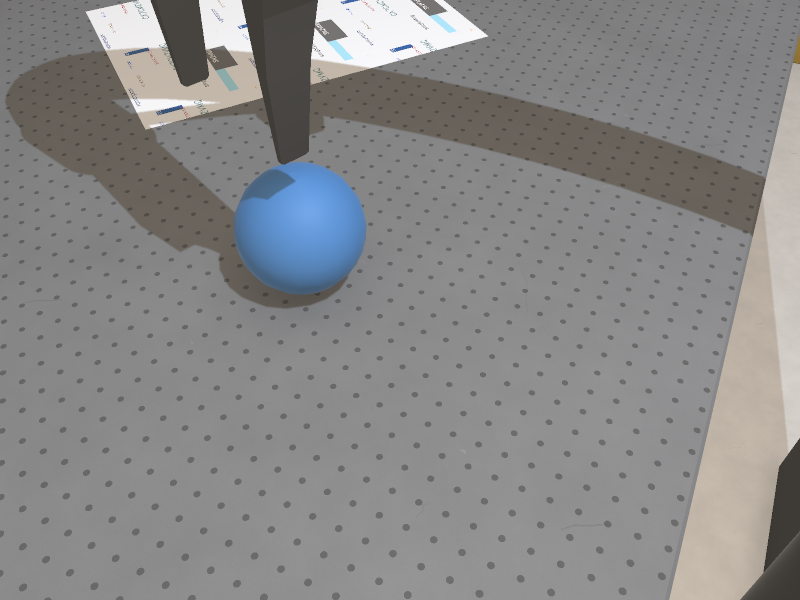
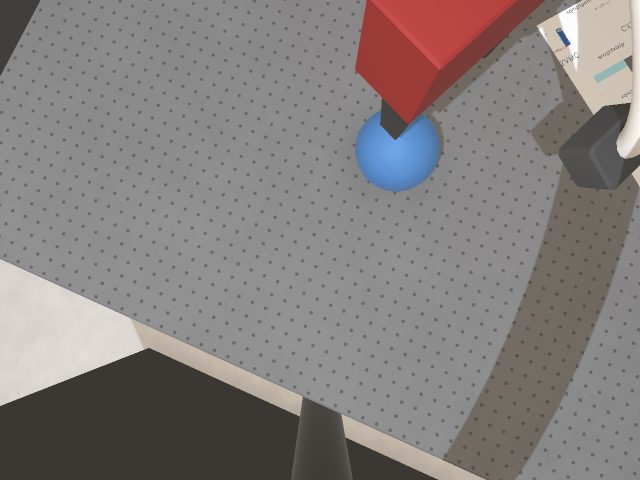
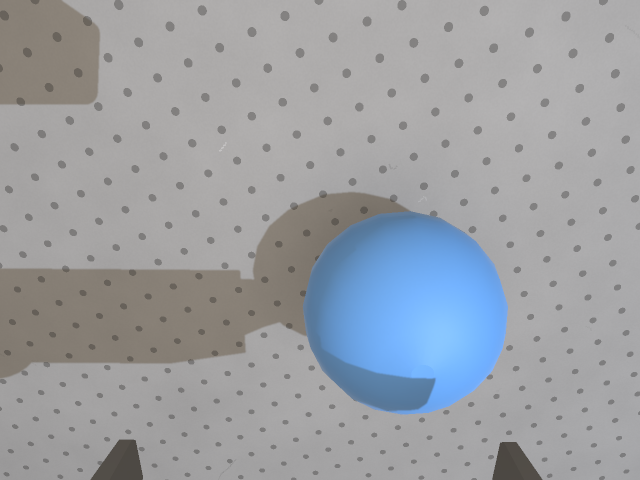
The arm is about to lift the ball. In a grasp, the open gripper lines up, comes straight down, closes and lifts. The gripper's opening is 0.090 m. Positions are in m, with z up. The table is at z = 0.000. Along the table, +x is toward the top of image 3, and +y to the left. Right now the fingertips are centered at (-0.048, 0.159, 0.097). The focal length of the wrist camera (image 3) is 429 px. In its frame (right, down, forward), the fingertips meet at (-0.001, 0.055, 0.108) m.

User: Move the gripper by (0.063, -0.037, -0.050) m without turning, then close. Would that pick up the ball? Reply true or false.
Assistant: false
